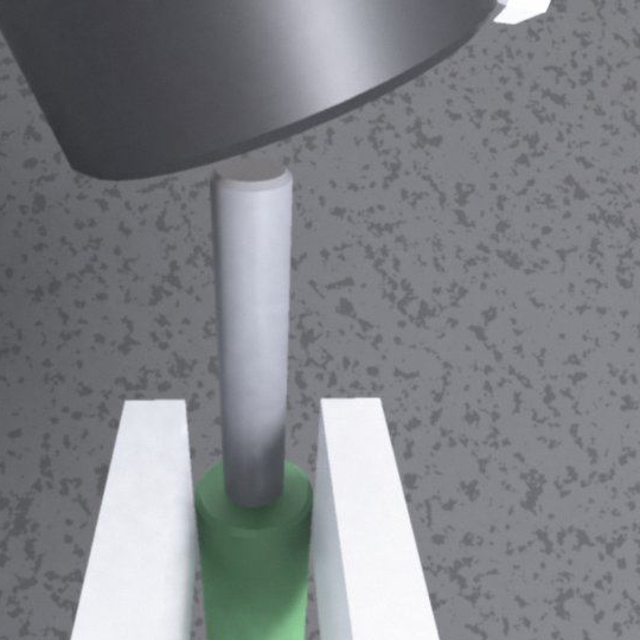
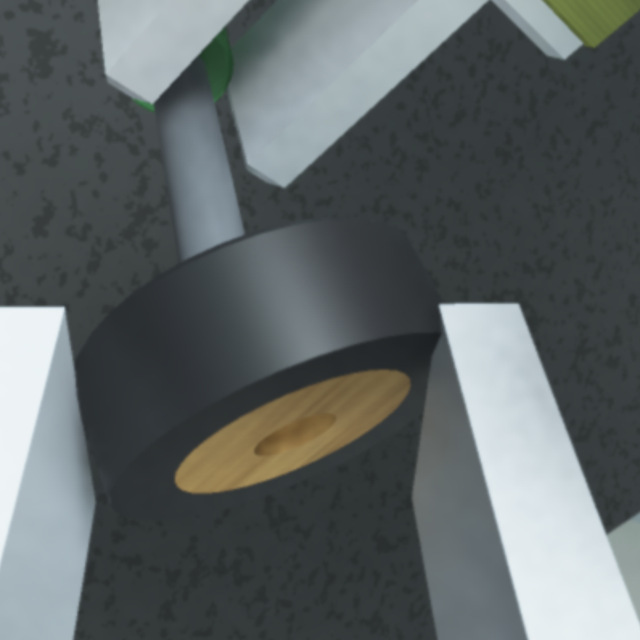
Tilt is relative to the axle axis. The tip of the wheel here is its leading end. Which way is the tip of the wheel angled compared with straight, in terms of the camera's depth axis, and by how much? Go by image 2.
Toward the camera, 17°

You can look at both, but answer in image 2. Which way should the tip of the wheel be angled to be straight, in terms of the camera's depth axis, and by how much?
Away from the camera, 17°

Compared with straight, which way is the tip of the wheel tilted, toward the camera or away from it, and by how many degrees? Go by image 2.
Toward the camera, 17°

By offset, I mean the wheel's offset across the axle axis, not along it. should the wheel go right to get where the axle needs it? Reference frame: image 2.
no

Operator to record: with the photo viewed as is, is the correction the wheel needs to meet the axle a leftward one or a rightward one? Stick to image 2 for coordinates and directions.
Leftward

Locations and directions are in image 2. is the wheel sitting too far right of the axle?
yes

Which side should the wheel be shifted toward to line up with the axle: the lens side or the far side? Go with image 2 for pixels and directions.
the far side

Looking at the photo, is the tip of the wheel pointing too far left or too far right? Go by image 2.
It's pointing too far left.
